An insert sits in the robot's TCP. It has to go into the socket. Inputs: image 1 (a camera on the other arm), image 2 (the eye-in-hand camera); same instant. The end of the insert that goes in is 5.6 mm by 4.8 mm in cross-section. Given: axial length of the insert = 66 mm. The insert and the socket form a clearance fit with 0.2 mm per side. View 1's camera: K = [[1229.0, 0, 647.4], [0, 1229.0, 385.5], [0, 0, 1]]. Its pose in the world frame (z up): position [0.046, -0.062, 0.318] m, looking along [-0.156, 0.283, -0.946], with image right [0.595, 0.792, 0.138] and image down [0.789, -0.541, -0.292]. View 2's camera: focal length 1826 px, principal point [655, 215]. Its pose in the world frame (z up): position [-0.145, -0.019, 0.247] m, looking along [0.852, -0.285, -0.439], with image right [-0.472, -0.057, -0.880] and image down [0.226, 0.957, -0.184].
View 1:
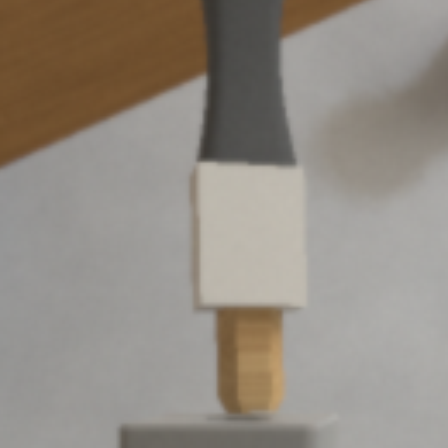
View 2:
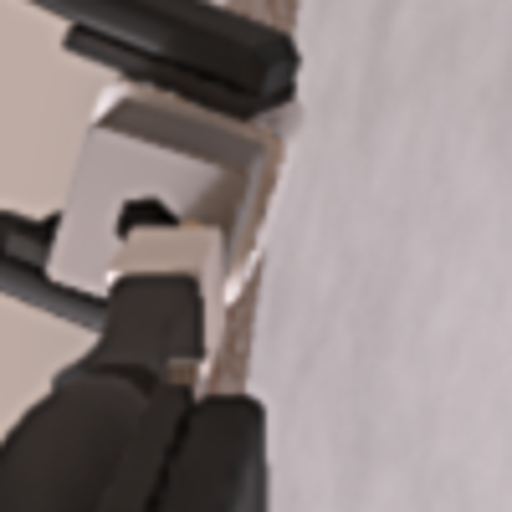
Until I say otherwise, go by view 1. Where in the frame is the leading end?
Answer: [251, 412]
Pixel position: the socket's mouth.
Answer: [237, 418]
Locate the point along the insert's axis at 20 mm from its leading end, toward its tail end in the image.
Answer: [246, 183]
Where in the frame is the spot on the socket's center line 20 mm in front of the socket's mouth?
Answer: [236, 177]
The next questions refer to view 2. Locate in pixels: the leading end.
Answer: [195, 246]
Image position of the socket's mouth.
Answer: [147, 226]
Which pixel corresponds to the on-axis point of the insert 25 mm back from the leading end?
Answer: [148, 341]
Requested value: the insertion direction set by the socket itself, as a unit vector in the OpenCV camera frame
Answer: [-0.05, -0.28, 0.96]
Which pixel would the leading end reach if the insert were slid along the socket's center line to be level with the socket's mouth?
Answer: [195, 245]
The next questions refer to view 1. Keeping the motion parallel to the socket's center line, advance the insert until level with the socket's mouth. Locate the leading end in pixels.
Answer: [251, 414]
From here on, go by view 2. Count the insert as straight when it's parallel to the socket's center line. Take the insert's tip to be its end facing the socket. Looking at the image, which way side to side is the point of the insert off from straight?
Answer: Left
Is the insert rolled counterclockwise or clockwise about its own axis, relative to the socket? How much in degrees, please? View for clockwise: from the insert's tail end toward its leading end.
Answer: Counterclockwise, 19°
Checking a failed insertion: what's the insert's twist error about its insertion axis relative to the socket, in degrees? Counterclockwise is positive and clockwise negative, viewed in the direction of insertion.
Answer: 19°
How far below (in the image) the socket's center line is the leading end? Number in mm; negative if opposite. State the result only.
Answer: +1.8
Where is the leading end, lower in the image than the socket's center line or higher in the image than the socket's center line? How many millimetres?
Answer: Lower, 1.8 mm
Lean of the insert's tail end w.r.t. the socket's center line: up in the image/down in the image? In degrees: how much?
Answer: Up, 1°
